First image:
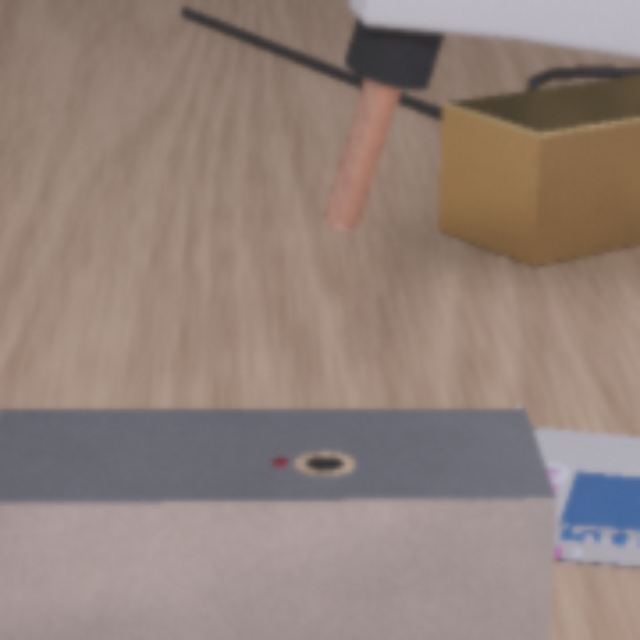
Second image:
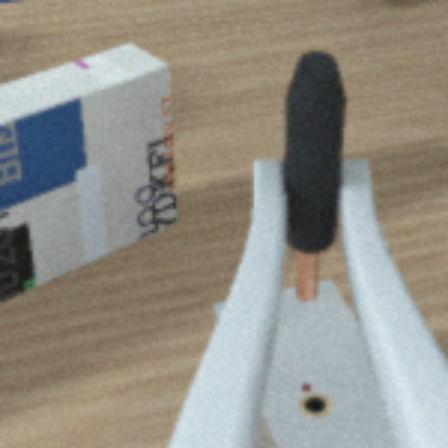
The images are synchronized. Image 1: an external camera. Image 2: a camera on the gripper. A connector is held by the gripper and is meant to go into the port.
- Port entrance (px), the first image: [325, 463]
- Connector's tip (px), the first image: [340, 225]
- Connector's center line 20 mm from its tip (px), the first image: [391, 56]
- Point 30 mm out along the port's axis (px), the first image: [330, 211]
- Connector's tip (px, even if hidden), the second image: [306, 295]
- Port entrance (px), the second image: [315, 405]
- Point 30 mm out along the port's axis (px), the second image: [318, 285]
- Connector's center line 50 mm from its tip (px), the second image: [315, 98]
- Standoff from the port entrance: 29 mm
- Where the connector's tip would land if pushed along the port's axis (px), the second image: [304, 411]
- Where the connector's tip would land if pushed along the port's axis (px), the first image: [334, 472]
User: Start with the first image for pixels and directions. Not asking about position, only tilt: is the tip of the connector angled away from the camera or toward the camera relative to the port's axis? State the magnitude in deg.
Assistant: Away, 4 degrees
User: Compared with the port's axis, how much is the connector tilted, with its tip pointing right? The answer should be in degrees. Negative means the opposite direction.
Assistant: -14
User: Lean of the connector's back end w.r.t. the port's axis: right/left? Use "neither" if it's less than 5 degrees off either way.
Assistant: Right
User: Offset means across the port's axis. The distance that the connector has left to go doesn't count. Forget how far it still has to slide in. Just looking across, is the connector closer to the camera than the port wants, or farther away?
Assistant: closer
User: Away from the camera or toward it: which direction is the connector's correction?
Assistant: Away from the camera.
